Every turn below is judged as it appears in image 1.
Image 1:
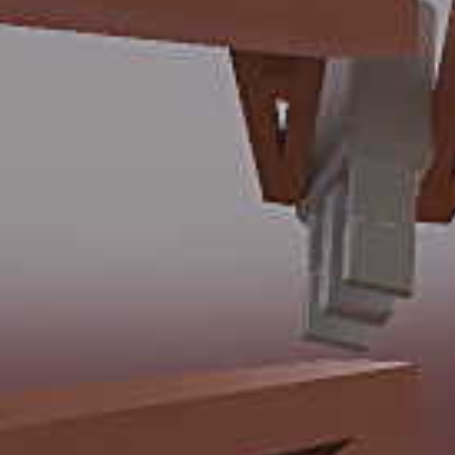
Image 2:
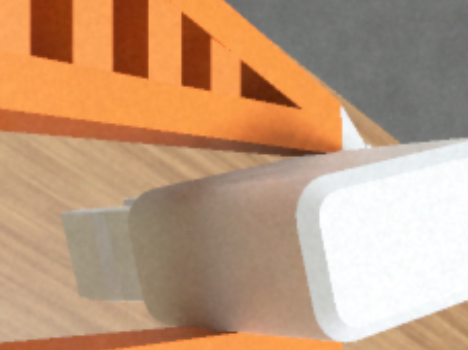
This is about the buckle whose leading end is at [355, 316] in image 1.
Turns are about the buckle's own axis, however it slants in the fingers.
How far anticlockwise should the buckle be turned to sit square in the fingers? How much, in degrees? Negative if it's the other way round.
13
